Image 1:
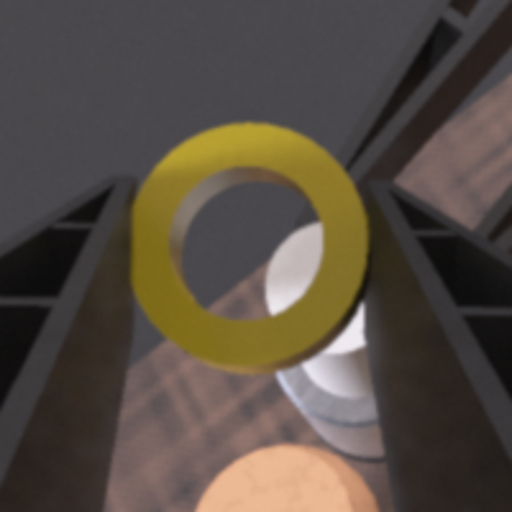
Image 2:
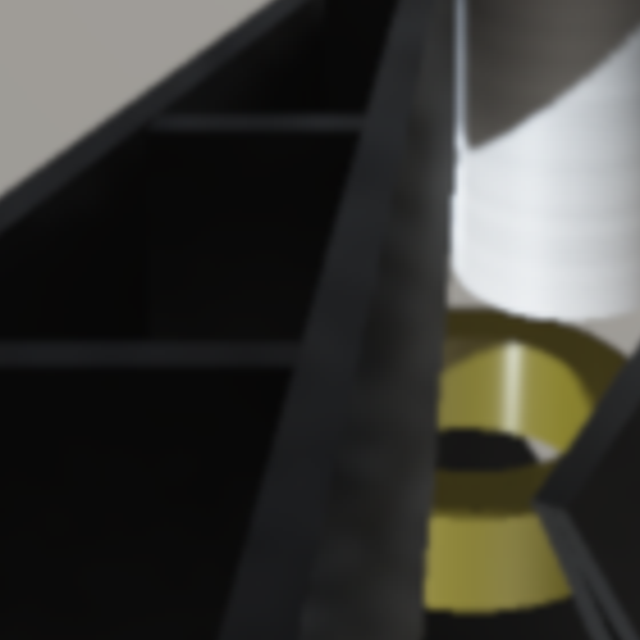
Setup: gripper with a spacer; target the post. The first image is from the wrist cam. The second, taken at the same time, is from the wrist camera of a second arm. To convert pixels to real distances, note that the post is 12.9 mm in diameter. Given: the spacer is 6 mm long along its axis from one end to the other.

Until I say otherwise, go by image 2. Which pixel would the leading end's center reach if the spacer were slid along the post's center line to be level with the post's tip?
(471, 233)

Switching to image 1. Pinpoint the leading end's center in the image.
(255, 254)

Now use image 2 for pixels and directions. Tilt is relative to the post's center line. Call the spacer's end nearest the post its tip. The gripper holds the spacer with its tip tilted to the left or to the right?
The tip is tilted to the right.

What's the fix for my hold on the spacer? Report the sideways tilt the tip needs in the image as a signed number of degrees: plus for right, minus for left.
-2°

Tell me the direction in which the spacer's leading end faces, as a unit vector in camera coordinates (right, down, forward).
[0.04, -0.94, -0.34]

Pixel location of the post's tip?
(570, 260)

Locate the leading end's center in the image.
(471, 403)

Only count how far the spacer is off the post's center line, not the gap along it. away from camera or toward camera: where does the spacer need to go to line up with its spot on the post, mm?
toward camera, 3.1 mm

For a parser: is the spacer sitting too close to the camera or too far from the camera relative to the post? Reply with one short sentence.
It is too far from the camera.

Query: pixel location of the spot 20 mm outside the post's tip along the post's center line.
(567, 568)

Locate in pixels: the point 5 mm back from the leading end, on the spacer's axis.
(469, 476)

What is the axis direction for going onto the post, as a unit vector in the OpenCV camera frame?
[0.01, -0.95, -0.31]

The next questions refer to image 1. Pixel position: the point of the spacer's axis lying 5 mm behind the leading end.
(247, 244)

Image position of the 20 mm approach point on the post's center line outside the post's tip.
(315, 247)

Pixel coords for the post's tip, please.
(331, 286)

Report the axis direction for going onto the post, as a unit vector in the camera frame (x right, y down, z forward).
[0.14, 0.33, 0.93]

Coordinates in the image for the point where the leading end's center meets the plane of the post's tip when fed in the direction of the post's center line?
(267, 275)

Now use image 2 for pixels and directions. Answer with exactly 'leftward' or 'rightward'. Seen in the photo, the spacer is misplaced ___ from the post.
leftward

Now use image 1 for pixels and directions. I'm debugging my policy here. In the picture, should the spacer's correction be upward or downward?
Downward

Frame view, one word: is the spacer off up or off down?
up
